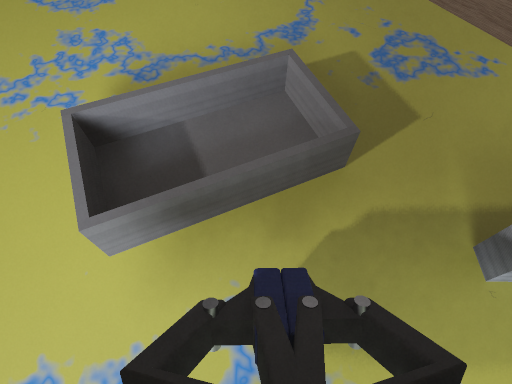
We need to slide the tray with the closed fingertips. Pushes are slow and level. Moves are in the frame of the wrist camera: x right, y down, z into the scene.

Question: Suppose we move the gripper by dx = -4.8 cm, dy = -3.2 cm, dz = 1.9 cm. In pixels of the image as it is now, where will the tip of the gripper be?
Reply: (160, 190)

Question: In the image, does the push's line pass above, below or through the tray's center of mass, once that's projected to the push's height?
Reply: Below it

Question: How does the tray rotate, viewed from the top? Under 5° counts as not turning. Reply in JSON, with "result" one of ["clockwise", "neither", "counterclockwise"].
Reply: {"result": "clockwise"}

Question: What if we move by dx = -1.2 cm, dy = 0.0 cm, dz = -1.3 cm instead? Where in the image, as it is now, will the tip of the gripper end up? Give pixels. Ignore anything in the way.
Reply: (244, 294)

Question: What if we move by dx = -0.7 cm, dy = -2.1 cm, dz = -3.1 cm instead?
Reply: (259, 235)
